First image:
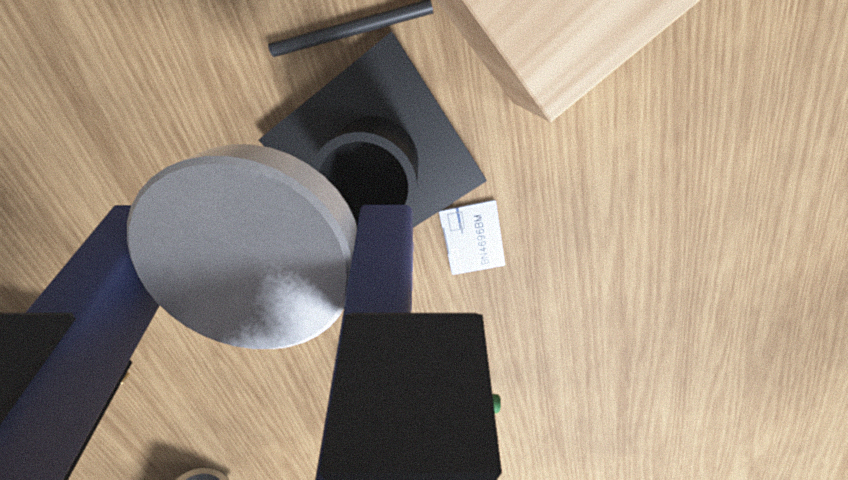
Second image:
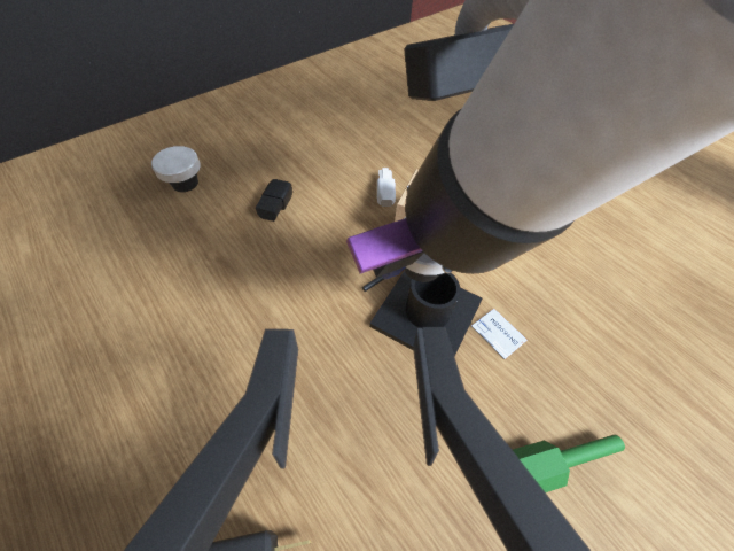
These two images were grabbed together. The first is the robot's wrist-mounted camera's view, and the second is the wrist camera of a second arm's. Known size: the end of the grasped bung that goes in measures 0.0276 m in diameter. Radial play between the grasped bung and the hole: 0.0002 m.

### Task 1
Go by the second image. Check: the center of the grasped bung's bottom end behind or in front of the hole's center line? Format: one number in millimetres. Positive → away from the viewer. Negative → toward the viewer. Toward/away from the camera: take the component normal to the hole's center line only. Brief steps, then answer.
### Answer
The second image: leading end at [421, 266], hole at [435, 286]
The first image: leading end at [291, 208], hole at [363, 187]
Let g be the gap along the axis, d the offset away from the second image's camera, and s the offset to the right in the second image
s ≈ -11.9 mm
In the second image it looks 9.3 mm out along the axis: 0.57 g + 0.82 d + 0.03 s = 9.3
In the first image it looks 11.9 mm out along the axis: 0.35 g - 0.9 d + 0.26 s = 11.9
Solving: g = 26.2 mm, d = -6.5 mm
Answer: -6.5
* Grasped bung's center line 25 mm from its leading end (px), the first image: [247, 259]
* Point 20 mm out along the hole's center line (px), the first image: [351, 211]
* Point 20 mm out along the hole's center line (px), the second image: [441, 269]
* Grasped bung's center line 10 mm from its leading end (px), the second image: [424, 256]
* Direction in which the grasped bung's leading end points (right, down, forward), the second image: [-0.03, 0.56, 0.83]
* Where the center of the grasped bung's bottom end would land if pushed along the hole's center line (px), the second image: [416, 289]
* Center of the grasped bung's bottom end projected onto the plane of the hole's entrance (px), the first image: [319, 176]
